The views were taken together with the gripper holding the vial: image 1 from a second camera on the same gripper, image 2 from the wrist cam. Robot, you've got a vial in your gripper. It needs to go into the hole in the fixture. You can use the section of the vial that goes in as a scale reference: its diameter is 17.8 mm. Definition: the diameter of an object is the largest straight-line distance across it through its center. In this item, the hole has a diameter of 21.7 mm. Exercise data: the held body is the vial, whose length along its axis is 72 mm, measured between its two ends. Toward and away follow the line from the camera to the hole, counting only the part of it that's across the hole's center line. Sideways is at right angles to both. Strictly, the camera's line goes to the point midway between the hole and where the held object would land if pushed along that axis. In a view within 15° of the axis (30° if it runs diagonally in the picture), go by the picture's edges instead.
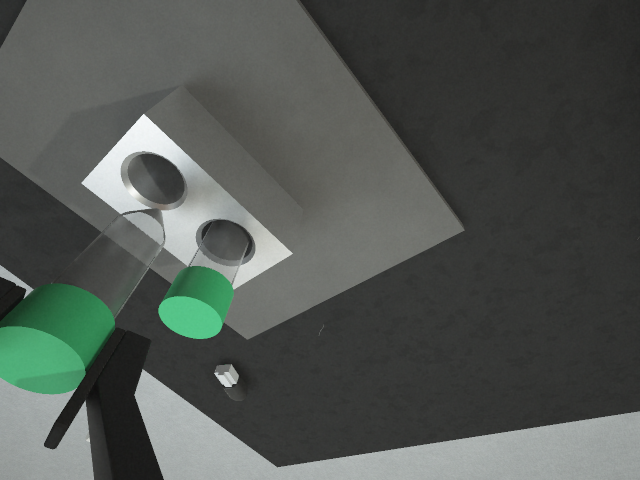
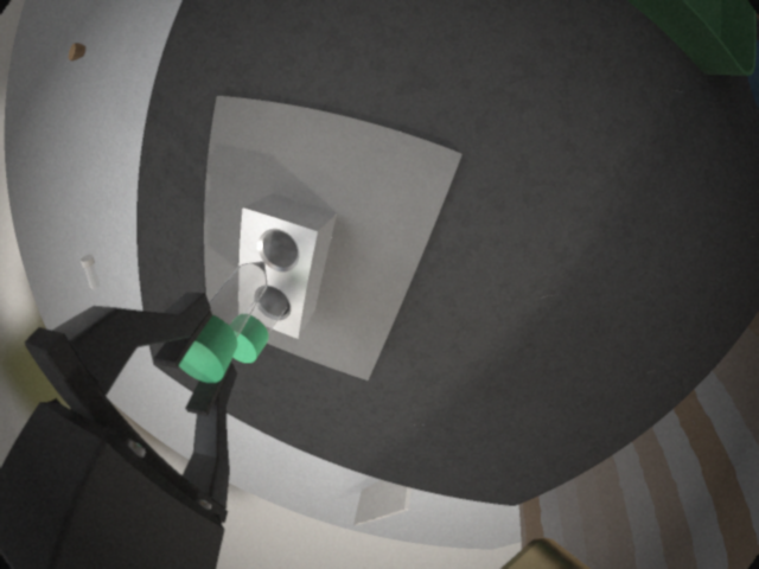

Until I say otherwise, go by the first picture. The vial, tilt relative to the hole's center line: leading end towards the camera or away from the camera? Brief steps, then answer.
If it were straight, the vial would be seen about 44° from end-on
It's seen about 35° from end-on
Its rear end leans 44 - 35 = 9° towards the camera, so its leading end points away from the camera
=> Away

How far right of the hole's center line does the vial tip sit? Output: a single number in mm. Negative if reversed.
7.5

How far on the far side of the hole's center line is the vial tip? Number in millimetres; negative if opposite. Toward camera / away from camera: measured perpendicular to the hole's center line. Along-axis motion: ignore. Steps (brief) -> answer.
The first picture: leading end at (156, 213), hole at (154, 182)
The second picture: leading end at (261, 264), hole at (277, 250)
Let g be the gap along the axis, d the offset away from the first picture's camera, and s the offset to the right in the first picture
s ≈ 7.5 mm
In the first picture it looks 8.6 mm out along the axis: 0.65 g + 0.76 d - 0.03 s = 8.6
In the second picture it looks -0.4 mm across the axis (down is positive): -0.75 d + 0.66 s = -0.4
Solving: g = 5.2 mm, d = 7.1 mm
=> 7.1
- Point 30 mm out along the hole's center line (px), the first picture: (112, 229)
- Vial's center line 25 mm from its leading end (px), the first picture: (128, 247)
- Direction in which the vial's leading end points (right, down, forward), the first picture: [0.00, -0.51, 0.86]
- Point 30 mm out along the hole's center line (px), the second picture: (248, 277)
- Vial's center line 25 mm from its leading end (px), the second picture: (243, 289)
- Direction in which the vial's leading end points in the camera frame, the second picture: [0.00, -0.51, 0.86]
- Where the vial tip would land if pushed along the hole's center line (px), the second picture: (266, 260)
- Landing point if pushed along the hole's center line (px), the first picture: (162, 205)

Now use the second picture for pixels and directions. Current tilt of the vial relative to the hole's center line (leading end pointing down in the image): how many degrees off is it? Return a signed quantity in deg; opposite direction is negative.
-6
